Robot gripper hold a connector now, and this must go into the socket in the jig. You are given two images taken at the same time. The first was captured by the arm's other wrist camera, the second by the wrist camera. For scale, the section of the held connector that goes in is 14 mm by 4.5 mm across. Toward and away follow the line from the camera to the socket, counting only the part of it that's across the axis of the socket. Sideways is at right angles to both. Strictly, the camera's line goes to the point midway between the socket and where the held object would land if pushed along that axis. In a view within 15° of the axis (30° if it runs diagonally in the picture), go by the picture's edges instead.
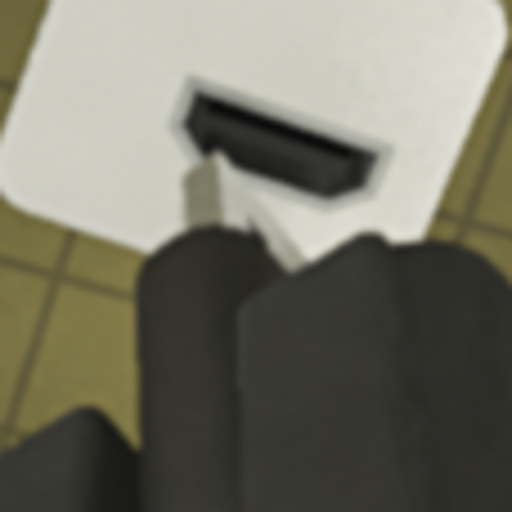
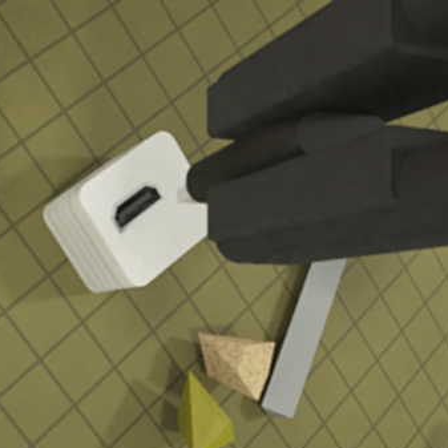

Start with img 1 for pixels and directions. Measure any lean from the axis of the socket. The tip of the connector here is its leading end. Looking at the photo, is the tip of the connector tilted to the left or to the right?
To the left.

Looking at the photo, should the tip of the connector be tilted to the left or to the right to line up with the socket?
To the right.

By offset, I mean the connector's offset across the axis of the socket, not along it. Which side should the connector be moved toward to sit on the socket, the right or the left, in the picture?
right

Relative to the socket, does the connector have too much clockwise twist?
Yes.

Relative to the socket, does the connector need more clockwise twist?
No.

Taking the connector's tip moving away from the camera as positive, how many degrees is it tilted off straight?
-7°

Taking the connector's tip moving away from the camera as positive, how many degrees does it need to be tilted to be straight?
7°

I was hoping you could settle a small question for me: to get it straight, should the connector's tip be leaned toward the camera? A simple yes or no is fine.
No

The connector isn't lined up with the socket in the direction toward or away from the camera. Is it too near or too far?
Too near
